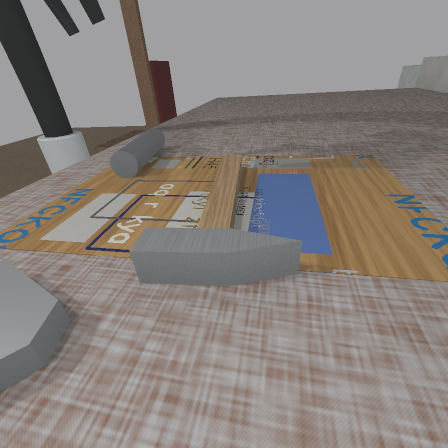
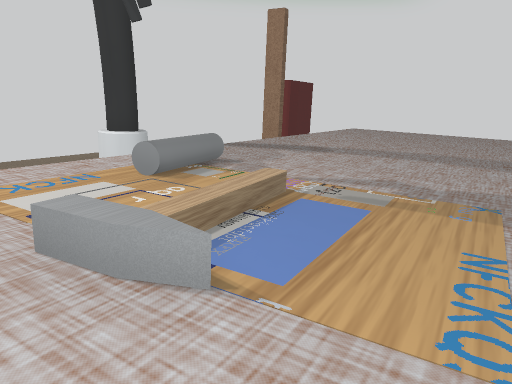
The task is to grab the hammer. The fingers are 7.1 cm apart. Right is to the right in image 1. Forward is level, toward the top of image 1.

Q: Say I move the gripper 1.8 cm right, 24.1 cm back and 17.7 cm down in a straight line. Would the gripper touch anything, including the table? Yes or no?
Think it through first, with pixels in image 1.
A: Path of the gripper's tip: (85, 28) to (28, 348)
Height above the table: 16.5 cm to -1.2 cm
After 24.7 cm, a finger hits the trapezoidal steel block at (50, 301).
Answer: Yes
